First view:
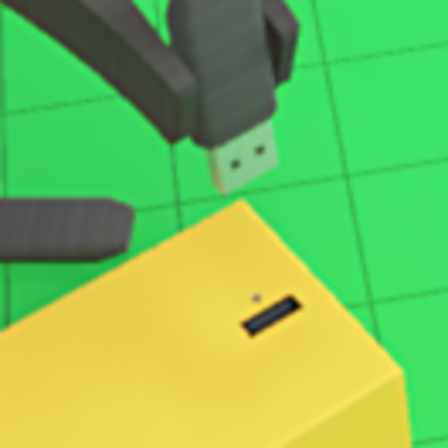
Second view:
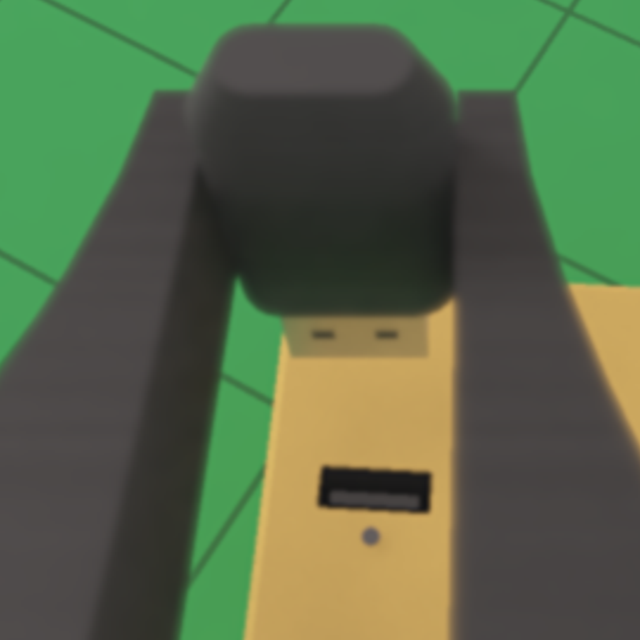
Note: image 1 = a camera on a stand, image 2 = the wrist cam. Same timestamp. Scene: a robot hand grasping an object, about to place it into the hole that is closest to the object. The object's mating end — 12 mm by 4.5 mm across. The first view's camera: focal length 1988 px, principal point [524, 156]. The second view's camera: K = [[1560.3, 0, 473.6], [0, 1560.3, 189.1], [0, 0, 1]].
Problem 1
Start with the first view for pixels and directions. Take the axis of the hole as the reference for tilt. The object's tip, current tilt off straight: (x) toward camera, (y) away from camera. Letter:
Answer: x
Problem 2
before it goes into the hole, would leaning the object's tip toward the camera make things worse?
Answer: yes
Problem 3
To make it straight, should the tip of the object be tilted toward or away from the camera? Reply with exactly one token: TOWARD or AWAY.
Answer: AWAY
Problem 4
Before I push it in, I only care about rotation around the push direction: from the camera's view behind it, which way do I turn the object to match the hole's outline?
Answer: Clockwise
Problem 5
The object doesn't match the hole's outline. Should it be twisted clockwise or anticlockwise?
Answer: clockwise
